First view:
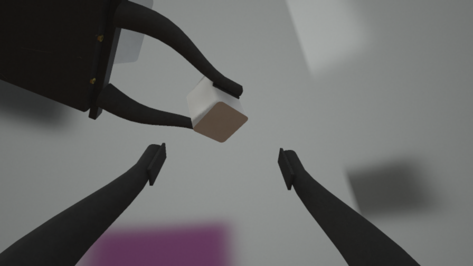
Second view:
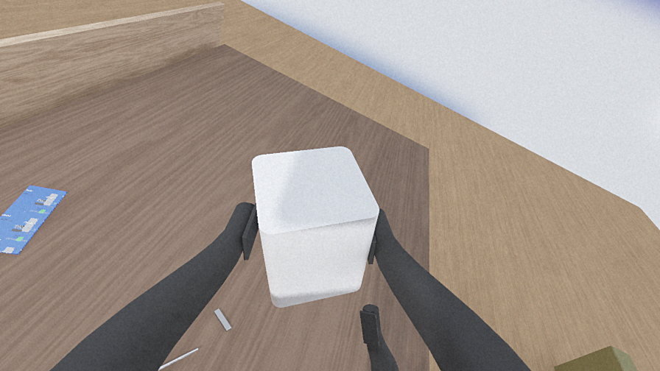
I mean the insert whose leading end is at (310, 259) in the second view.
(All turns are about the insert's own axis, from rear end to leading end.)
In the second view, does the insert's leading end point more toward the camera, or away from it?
Away

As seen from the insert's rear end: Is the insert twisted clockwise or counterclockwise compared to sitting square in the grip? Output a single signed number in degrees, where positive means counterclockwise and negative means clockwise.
14
